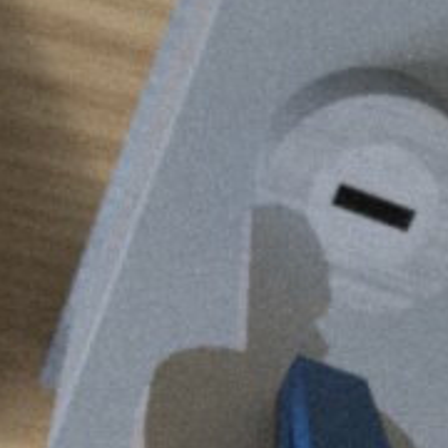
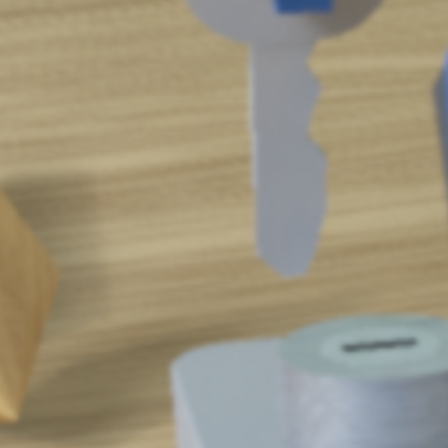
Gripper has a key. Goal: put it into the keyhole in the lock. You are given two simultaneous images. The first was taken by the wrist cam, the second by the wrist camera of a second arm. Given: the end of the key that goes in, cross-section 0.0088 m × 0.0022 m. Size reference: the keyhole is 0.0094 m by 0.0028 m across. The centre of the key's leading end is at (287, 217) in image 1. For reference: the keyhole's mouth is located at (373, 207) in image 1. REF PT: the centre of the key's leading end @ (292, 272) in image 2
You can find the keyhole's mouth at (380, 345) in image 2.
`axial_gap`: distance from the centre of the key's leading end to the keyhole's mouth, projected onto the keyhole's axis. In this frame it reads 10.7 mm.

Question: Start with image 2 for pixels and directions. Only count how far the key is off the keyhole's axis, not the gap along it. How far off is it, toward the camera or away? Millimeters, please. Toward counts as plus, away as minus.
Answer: +3 mm
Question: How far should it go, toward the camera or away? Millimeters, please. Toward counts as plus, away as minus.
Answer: -3 mm
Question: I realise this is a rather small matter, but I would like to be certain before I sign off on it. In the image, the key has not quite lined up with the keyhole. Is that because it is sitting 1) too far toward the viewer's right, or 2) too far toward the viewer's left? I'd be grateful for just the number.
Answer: 2
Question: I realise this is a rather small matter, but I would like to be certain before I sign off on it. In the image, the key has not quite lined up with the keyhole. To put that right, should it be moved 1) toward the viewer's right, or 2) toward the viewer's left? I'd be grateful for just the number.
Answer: 1
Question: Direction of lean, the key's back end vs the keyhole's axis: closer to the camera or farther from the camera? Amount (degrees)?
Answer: 8.6 degrees closer
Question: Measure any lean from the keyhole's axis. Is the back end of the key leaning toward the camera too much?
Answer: Yes
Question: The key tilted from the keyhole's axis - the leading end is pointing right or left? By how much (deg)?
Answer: 1.8 degrees left
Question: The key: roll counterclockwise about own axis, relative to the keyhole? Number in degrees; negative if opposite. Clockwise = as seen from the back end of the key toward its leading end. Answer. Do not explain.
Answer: -2.0
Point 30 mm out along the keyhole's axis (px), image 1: (407, 318)
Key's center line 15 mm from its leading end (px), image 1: (287, 293)
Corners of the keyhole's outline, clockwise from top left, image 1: (339, 181), (417, 210), (407, 232), (330, 204)
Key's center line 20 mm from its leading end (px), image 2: (289, 117)
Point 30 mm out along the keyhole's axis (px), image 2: (370, 107)
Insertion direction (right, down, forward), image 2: [0.05, 0.94, 0.35]
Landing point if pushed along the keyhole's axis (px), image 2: (297, 356)
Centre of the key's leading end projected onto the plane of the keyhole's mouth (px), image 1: (282, 183)
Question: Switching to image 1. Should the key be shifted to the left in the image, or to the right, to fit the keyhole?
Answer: It should be shifted to the right.
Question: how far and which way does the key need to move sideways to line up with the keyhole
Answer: 9 mm right
